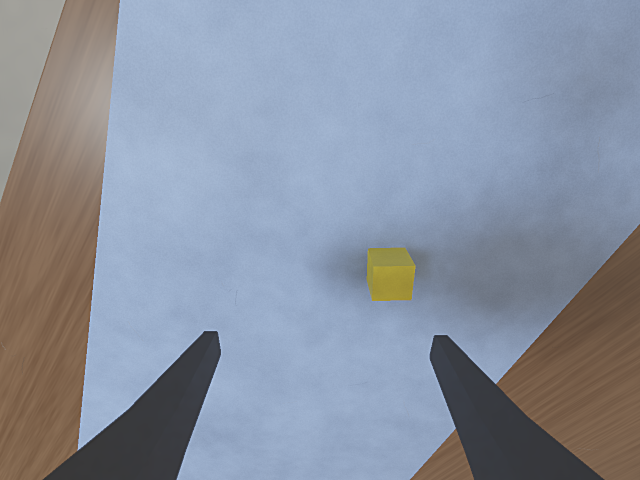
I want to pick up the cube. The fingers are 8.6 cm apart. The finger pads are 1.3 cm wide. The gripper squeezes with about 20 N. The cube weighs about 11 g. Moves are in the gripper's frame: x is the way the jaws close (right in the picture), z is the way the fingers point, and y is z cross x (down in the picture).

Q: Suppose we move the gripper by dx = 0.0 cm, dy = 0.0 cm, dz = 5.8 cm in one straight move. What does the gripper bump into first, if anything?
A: The cube
